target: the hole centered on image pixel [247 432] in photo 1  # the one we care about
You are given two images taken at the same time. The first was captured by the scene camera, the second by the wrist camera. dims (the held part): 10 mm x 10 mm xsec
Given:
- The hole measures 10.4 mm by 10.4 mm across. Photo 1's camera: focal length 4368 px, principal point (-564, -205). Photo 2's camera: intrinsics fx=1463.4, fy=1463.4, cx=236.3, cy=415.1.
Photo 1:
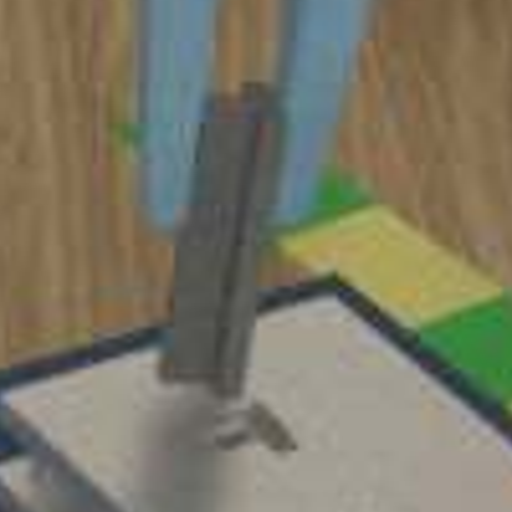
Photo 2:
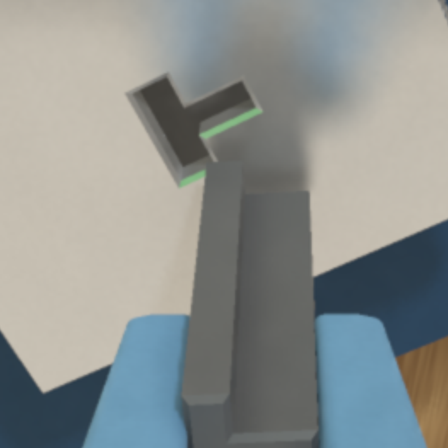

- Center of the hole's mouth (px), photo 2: (202, 118)
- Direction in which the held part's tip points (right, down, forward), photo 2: [0.03, -0.55, 0.84]
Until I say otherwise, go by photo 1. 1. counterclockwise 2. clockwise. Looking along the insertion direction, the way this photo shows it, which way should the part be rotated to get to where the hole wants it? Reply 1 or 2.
1
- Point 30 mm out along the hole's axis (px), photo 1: (280, 242)
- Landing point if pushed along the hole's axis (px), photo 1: (192, 395)
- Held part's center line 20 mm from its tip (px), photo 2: (257, 299)
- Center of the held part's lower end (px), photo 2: (260, 203)
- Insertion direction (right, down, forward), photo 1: [-0.06, 0.88, 0.47]
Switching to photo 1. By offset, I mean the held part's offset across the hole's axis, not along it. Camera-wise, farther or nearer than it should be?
Farther
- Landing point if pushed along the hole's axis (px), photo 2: (260, 193)
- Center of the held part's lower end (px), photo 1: (194, 379)
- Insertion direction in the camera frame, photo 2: [0.03, -0.55, 0.84]
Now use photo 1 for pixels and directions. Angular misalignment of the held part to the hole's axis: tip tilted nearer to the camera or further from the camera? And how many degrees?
0°
